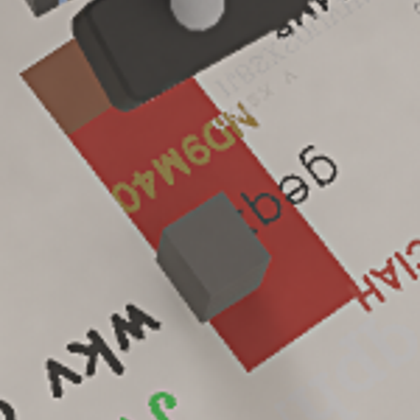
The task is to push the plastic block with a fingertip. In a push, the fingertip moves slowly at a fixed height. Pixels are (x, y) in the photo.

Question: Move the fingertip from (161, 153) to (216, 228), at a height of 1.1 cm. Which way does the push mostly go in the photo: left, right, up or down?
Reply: down

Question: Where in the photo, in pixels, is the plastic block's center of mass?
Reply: (211, 258)

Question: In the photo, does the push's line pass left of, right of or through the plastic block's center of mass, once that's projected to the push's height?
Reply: Right of it

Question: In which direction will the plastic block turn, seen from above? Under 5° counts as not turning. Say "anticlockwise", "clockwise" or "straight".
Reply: clockwise
